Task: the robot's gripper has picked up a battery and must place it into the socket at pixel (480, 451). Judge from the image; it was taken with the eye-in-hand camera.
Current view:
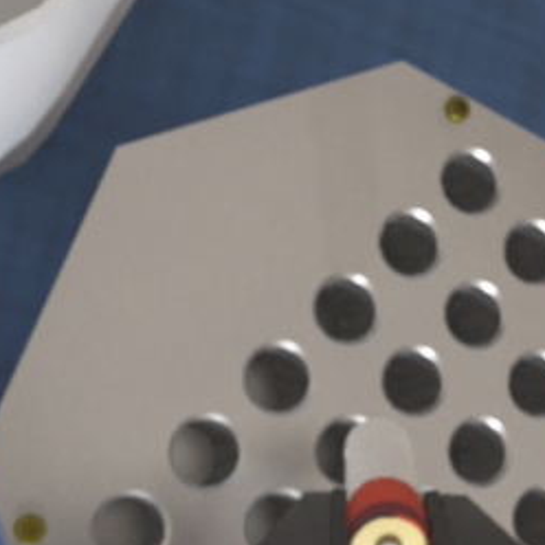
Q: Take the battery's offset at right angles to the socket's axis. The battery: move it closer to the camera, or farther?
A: Farther

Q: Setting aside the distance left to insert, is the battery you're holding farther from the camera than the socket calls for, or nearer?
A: Nearer

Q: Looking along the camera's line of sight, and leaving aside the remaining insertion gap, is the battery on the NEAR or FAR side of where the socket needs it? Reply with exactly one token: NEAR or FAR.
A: NEAR

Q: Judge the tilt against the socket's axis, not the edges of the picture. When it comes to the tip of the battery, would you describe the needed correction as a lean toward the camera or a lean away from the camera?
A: Toward

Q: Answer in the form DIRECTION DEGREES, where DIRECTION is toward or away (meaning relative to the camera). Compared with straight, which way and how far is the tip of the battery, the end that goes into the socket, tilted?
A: away 22

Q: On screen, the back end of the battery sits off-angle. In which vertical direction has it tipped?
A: Down

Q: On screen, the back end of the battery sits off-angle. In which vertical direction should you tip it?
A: Up
